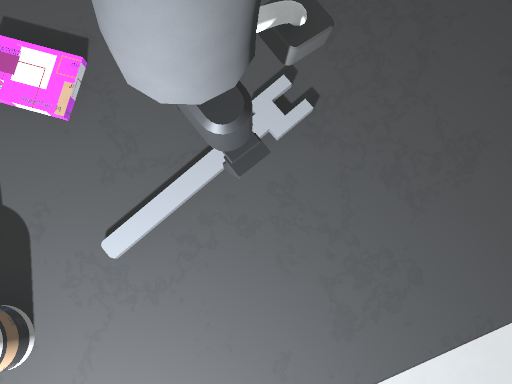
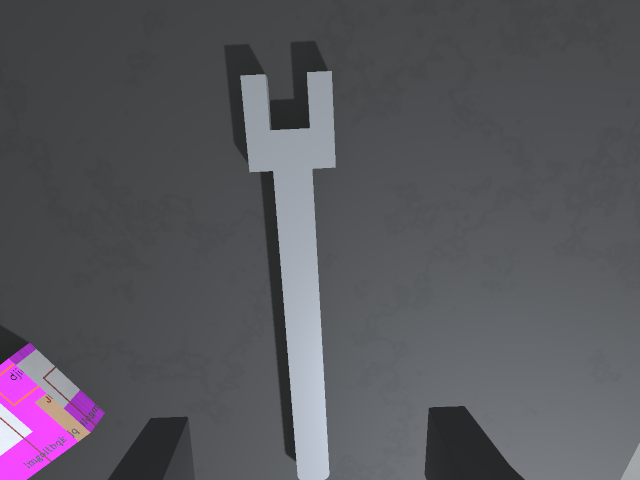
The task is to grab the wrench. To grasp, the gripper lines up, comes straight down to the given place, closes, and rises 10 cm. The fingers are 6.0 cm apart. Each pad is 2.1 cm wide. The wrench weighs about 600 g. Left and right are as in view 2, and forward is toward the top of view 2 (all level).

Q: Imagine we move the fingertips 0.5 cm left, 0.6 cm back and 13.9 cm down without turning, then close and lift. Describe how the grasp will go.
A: It's held firmly, and lifts cleanly.

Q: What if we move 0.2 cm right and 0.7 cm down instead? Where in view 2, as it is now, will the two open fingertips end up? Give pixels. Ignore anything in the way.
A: (208, 431) and (427, 422)

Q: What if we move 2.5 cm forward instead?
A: (183, 364) and (433, 356)

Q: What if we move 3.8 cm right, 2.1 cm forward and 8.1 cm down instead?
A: (324, 269) and (459, 265)
